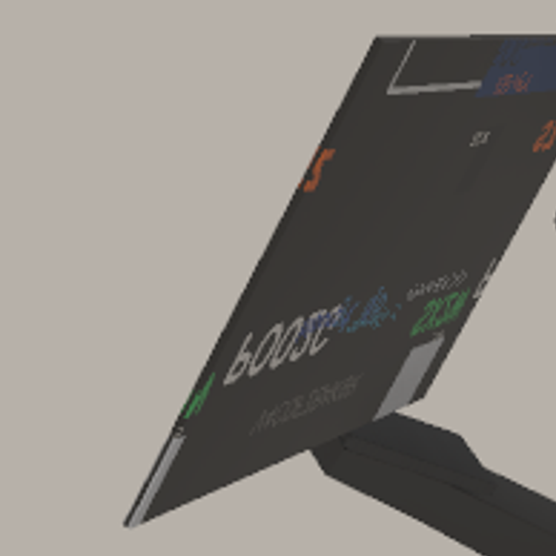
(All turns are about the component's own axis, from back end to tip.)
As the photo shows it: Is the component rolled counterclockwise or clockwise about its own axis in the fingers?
counterclockwise
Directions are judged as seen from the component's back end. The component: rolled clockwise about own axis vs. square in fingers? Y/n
yes
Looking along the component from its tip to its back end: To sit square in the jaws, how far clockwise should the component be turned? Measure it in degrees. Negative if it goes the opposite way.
5
